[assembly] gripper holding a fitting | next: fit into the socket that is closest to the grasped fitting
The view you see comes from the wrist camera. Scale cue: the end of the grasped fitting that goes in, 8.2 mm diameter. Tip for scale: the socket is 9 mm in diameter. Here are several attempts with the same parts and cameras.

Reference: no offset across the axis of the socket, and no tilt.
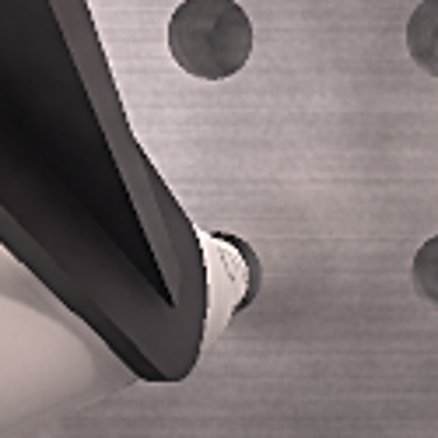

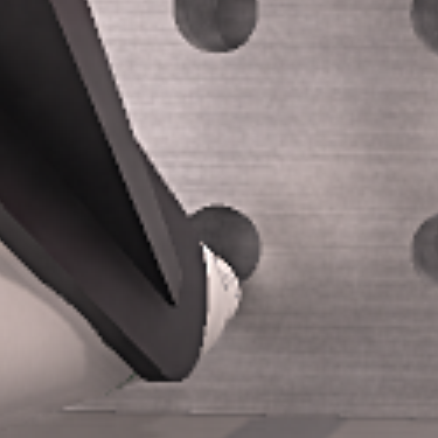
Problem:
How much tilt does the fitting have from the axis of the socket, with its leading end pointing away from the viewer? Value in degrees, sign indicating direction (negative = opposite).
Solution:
+2

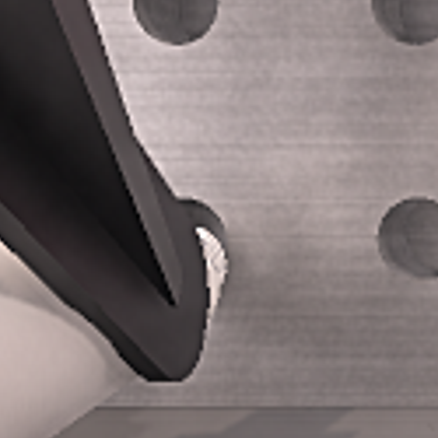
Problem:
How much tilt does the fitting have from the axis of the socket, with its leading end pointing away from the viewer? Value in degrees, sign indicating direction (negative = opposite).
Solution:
+3

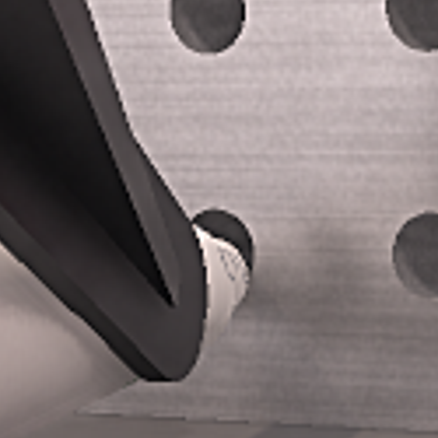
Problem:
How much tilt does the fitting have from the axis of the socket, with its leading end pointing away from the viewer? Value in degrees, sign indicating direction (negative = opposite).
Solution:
+15

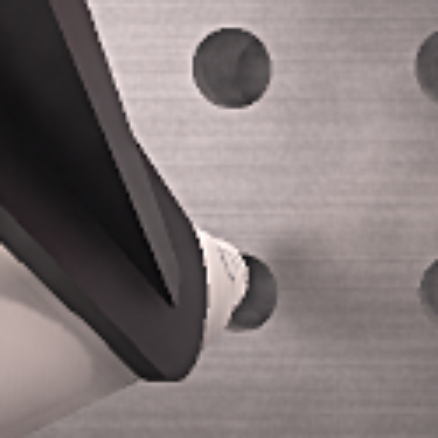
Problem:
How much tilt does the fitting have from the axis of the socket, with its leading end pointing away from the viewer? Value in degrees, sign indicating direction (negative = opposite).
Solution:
+2

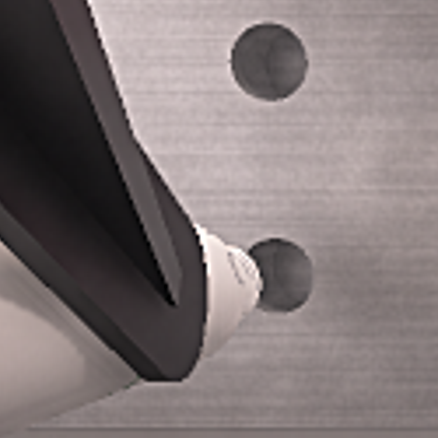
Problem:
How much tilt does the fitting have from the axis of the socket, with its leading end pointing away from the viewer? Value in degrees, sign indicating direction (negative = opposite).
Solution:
-1

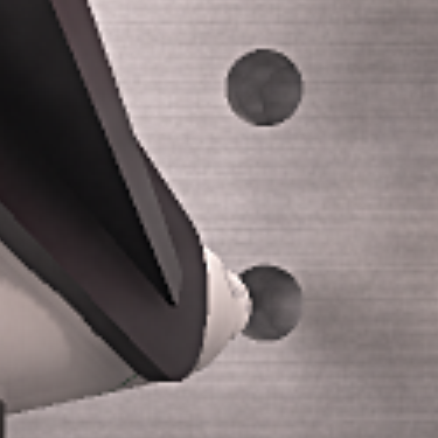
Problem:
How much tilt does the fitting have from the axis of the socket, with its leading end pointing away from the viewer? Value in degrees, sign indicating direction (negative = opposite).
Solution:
0

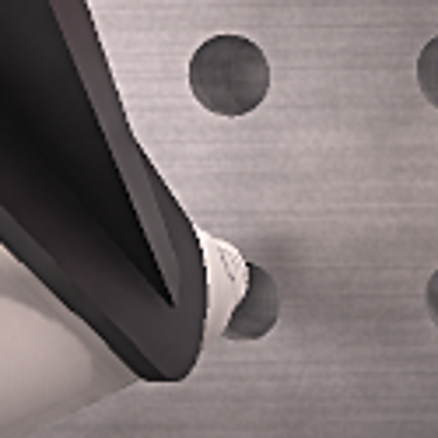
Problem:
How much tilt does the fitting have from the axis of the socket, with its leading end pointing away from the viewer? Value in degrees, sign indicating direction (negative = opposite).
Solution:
0
